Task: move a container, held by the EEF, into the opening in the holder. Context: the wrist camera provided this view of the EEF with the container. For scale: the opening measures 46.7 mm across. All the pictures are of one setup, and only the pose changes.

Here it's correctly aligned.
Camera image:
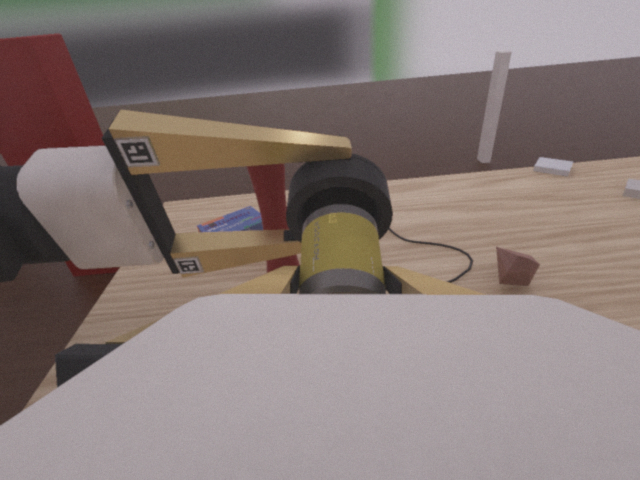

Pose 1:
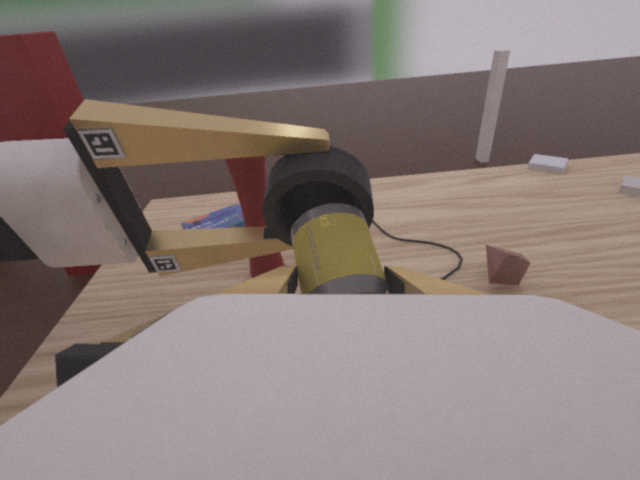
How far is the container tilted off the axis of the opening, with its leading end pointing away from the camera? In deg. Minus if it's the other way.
-7

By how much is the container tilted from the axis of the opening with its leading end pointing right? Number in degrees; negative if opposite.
-12

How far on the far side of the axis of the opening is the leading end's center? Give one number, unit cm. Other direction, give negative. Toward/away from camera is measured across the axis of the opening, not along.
0.41

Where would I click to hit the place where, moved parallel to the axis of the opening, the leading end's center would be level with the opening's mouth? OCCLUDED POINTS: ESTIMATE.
(327, 220)

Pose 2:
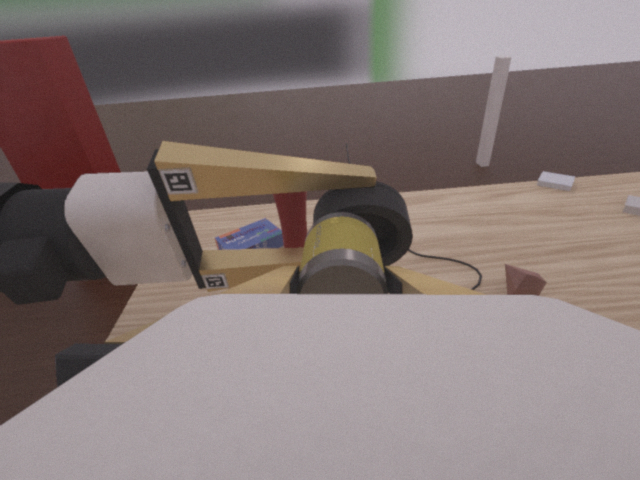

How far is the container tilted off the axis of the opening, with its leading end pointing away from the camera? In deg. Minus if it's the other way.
20

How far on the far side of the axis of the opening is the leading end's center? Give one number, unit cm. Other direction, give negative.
-0.99

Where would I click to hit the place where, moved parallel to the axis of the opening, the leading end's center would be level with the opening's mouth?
(340, 232)

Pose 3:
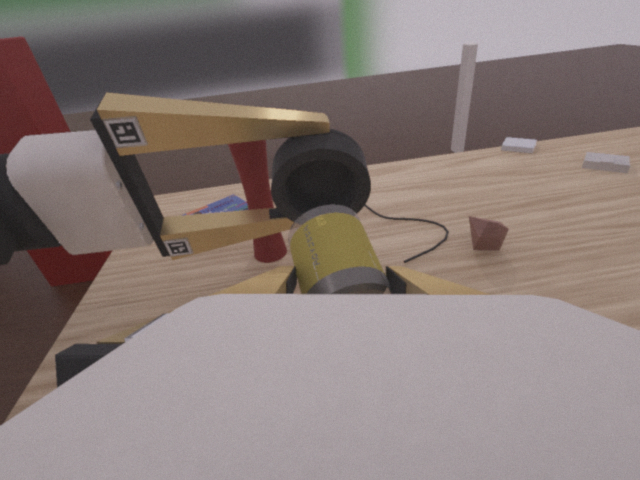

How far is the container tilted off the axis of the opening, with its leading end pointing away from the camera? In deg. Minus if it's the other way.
-1

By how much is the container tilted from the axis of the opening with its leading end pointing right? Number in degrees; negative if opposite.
-10

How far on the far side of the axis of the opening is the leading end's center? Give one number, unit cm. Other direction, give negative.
0.24

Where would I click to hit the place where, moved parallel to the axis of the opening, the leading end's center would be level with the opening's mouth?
(320, 195)

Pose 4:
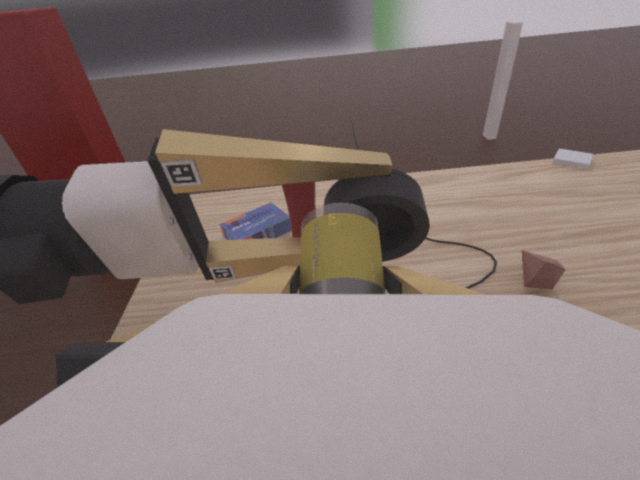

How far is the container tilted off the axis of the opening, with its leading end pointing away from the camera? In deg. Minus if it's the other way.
-5

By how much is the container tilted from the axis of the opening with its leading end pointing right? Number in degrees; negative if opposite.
0

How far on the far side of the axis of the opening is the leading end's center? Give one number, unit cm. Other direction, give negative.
-1.56

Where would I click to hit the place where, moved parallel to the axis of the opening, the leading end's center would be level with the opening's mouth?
(339, 218)

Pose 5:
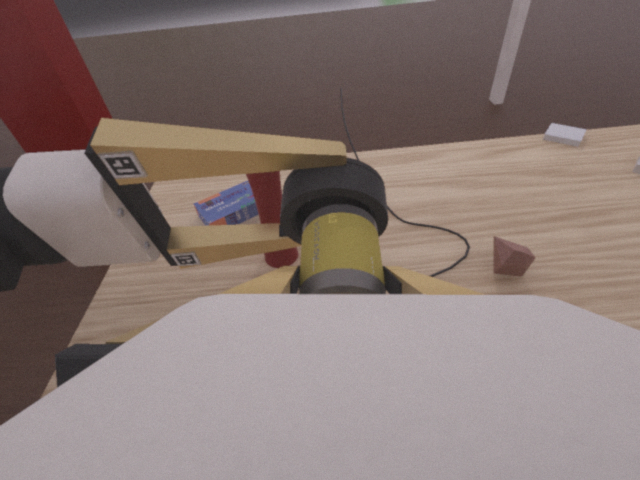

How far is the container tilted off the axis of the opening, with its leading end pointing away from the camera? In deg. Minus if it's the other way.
10

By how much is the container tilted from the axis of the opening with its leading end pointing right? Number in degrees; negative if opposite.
-1

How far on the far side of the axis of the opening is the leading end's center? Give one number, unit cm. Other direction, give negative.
-0.05

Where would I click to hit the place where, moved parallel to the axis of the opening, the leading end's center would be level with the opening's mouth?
(339, 223)

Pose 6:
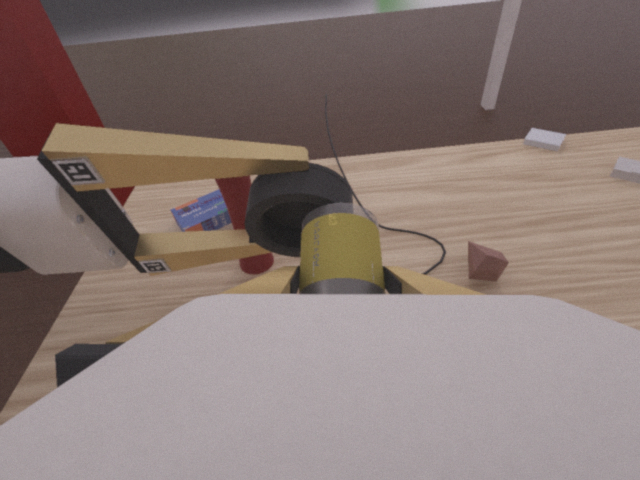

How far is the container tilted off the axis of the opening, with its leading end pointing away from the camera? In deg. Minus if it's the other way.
0

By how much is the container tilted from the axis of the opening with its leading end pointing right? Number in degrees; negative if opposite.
0

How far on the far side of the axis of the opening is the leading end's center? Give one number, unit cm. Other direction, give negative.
-0.57

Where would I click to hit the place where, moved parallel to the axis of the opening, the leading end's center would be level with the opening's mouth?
(339, 224)

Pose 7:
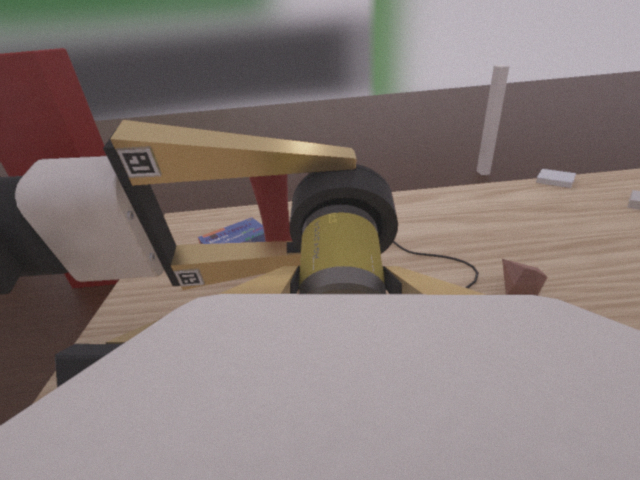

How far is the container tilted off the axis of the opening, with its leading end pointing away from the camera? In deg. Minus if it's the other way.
0

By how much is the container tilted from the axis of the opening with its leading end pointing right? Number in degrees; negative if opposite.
0

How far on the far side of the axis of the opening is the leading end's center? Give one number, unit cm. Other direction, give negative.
-0.09

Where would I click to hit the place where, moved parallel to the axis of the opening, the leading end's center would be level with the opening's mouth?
(339, 230)
